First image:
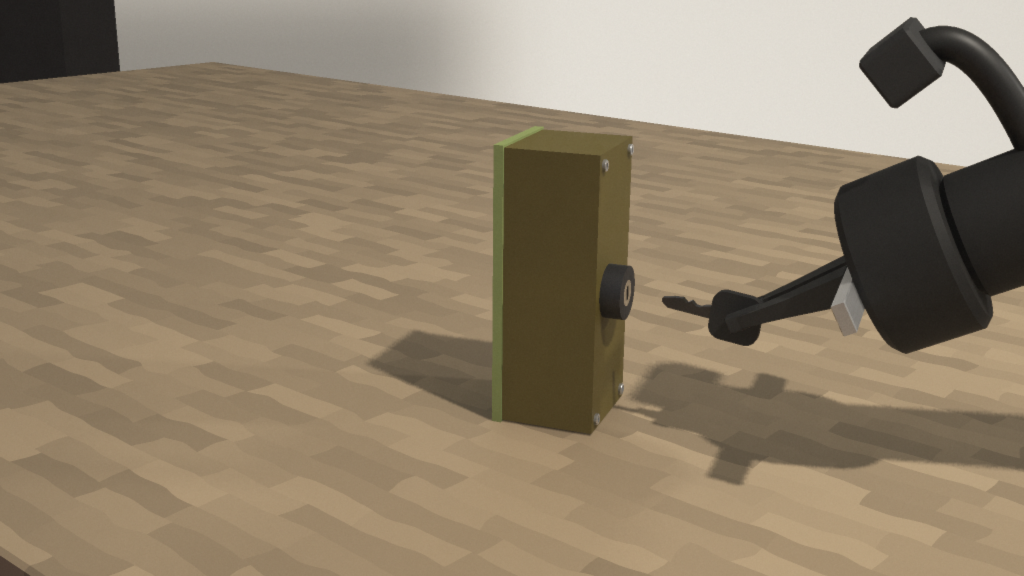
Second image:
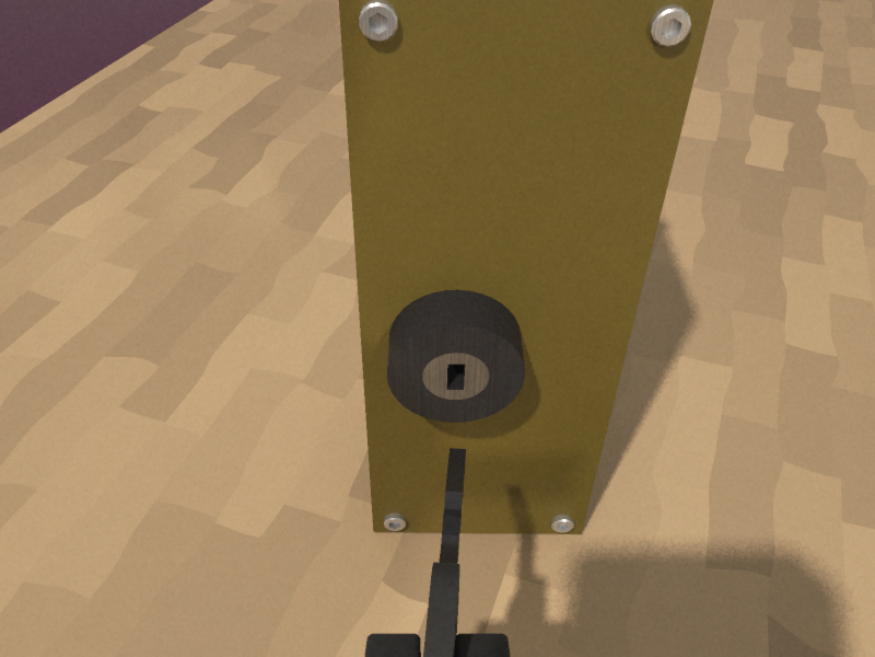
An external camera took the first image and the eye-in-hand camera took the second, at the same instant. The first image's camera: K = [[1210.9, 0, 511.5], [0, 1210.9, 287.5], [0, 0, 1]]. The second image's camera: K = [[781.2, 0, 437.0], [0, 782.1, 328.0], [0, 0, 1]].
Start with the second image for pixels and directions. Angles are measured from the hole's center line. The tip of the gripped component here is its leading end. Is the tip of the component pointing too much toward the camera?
Yes
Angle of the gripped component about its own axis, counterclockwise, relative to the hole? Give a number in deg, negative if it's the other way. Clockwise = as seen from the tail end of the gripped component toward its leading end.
1
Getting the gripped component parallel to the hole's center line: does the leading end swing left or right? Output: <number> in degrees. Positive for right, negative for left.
-5
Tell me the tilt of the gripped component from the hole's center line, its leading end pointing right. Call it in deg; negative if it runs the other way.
5
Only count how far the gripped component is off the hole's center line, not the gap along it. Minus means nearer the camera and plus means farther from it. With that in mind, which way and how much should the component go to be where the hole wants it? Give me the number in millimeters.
-1 mm
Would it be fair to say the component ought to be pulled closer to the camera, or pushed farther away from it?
pulled
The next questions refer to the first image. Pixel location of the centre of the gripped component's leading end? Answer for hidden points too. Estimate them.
[662, 298]
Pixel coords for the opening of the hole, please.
[627, 292]
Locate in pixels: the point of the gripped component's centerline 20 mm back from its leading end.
[704, 309]
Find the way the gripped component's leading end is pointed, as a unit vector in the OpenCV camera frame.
[-0.89, -0.24, 0.38]
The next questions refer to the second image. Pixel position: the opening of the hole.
[455, 376]
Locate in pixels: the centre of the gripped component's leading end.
[457, 451]
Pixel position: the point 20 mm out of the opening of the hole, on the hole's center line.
[458, 463]
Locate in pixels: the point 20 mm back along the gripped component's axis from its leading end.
[448, 563]
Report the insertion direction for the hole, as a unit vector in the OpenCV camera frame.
[0.00, -0.67, 0.74]
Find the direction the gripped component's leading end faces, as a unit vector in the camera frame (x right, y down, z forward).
[0.09, -0.74, 0.66]
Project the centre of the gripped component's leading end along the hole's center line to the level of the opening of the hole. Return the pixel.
[456, 379]
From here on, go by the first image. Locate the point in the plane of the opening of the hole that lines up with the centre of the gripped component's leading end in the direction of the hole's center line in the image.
[627, 294]
